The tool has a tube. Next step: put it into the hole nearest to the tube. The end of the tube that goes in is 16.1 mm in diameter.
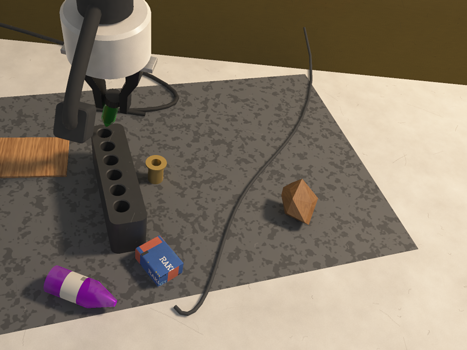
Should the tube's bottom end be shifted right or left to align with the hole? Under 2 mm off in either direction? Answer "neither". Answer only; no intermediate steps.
left

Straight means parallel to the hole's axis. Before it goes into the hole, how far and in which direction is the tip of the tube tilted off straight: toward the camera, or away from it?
13° away from the camera

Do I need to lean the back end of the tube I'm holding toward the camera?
No.

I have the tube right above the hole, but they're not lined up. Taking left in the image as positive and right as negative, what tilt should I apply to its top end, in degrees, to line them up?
10°

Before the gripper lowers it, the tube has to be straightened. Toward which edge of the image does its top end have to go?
Left

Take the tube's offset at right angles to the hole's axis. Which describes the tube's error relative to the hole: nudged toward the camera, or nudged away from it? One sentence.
It's nudged toward the camera.

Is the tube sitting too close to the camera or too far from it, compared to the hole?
Too close
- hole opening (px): [104, 132]
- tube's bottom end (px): [106, 125]
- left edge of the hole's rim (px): [97, 132]
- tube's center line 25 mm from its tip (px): [109, 113]
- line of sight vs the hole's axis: 47°
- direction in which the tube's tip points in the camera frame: [-0.34, 0.50, 0.80]
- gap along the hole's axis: 14 mm
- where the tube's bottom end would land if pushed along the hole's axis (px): [106, 134]
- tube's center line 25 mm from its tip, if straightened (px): [105, 109]
